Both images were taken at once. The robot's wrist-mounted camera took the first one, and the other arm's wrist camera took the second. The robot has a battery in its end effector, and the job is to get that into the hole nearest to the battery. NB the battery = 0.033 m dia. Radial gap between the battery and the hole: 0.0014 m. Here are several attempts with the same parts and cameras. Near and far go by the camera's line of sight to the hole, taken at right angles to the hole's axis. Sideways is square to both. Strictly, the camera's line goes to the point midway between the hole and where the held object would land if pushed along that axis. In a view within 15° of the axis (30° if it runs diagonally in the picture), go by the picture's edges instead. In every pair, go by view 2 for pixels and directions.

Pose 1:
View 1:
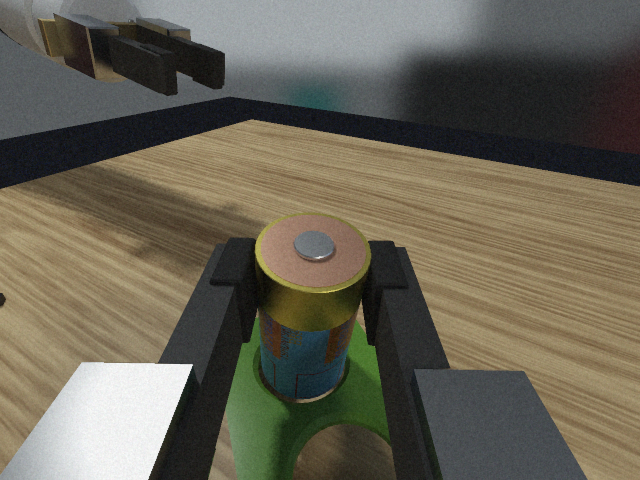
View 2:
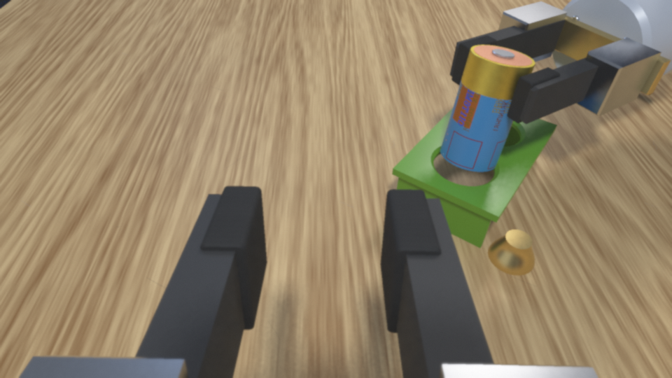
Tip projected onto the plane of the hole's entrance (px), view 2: [466, 161]
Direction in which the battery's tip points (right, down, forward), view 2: [-0.13, 0.82, 0.56]

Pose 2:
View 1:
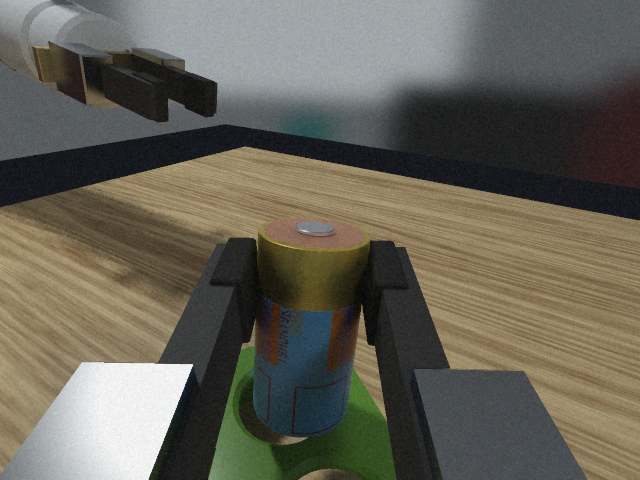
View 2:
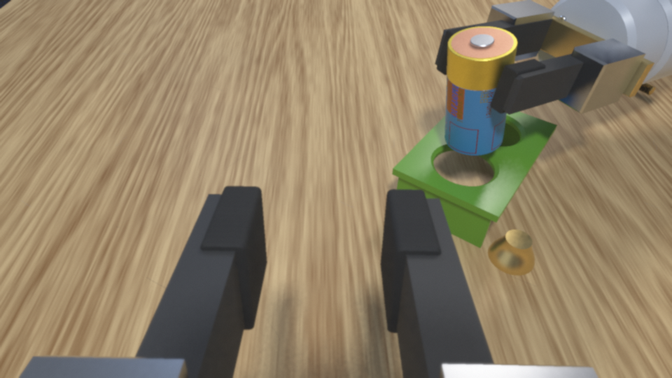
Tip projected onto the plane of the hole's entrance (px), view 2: [468, 152]
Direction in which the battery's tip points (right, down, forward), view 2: [0.14, 0.69, 0.71]

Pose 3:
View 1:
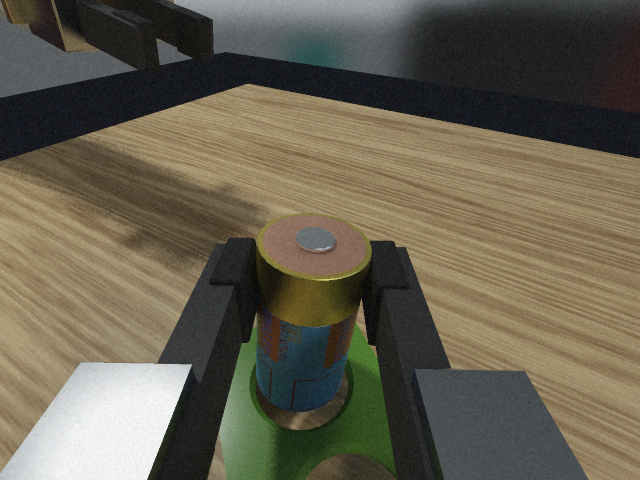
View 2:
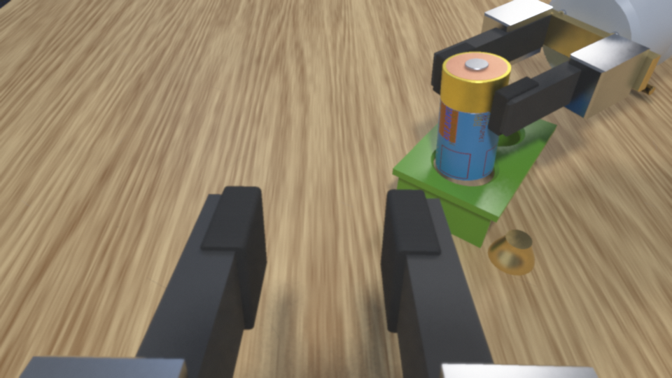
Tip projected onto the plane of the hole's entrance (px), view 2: [463, 165]
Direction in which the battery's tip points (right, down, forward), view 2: [0.08, 0.76, 0.65]
